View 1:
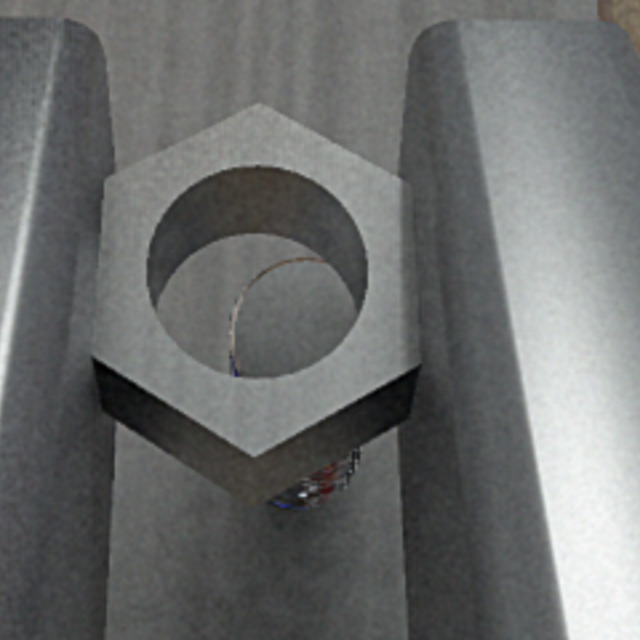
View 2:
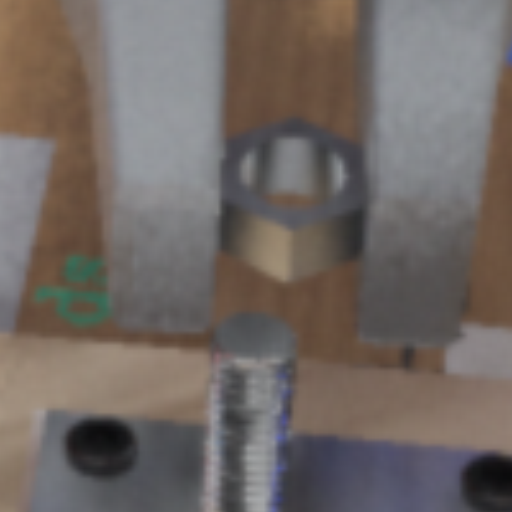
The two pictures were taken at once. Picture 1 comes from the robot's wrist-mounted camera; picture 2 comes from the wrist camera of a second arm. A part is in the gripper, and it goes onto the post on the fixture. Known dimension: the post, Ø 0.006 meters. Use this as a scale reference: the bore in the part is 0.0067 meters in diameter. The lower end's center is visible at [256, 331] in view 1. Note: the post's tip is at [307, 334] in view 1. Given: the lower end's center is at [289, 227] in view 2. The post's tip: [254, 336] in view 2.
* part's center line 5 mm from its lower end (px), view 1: [257, 269]
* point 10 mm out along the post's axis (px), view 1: [315, 256]
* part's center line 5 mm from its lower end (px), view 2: [293, 173]
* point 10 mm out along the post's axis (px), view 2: [262, 220]
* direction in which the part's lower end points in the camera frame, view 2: [0.06, 0.75, 0.66]
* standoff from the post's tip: 8.1 mm
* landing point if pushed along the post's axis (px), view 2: [282, 320]
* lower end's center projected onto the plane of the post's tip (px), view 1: [256, 387]
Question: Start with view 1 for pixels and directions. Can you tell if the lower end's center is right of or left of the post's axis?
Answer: left
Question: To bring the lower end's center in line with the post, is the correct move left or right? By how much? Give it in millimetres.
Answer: 1.9 mm right
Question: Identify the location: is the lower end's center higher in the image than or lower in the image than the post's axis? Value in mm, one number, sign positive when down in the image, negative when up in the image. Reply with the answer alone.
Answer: 1.9
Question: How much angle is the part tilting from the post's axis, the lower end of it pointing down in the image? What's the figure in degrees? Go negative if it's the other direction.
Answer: 7
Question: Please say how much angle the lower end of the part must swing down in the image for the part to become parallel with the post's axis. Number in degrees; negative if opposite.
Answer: -7
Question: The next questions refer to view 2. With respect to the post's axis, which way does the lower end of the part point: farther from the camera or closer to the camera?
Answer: farther
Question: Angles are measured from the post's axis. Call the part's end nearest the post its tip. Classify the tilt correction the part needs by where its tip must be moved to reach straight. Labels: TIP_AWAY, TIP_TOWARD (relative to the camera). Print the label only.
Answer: TIP_TOWARD
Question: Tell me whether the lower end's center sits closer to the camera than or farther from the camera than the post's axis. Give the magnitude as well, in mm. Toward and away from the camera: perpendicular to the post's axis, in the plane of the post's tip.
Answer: 2.0 mm farther
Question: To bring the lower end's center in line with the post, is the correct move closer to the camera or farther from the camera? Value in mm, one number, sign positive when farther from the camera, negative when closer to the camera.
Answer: -2.0
